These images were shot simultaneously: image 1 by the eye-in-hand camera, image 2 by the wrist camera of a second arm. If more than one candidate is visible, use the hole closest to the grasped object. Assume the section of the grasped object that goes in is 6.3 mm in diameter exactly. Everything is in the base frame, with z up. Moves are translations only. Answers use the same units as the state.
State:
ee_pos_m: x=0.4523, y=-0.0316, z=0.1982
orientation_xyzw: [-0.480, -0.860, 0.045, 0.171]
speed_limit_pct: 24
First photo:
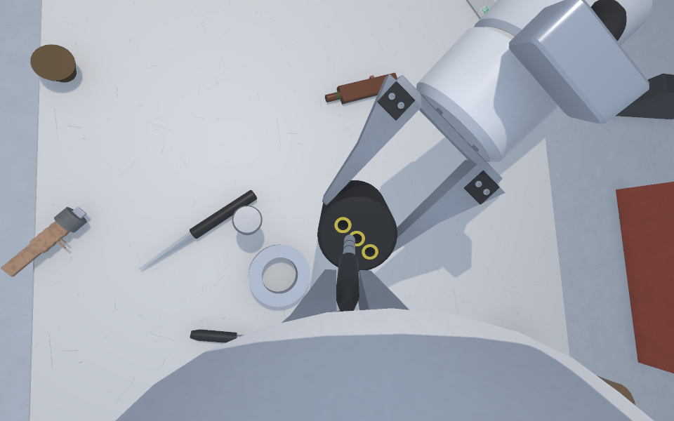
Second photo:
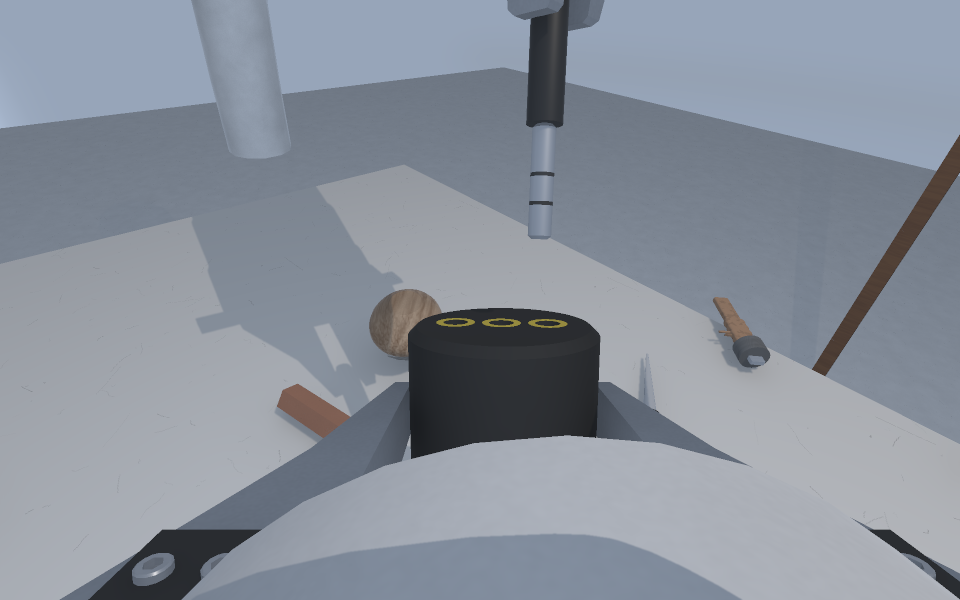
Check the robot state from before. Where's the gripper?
x=0.4523, y=-0.0316, z=0.1982
